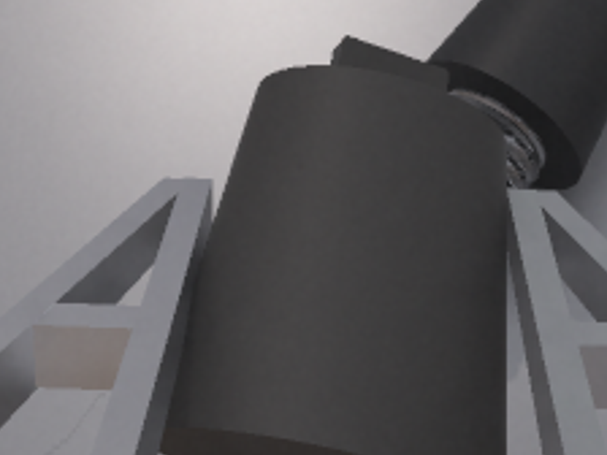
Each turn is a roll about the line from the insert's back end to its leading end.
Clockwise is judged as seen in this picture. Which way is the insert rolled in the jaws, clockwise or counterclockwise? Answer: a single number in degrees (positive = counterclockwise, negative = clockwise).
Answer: -22
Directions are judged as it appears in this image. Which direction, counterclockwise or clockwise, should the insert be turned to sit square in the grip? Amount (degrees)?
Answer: 22 deg counterclockwise
